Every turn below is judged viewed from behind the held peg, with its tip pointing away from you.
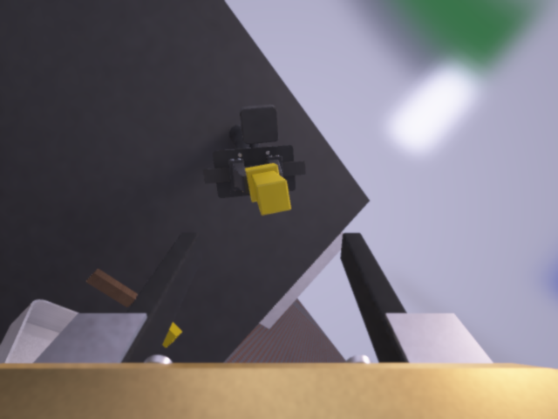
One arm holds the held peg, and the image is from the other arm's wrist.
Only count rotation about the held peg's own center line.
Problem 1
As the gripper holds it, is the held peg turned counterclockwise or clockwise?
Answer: Clockwise
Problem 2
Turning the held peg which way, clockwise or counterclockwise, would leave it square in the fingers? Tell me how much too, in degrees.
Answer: 5 degrees counterclockwise
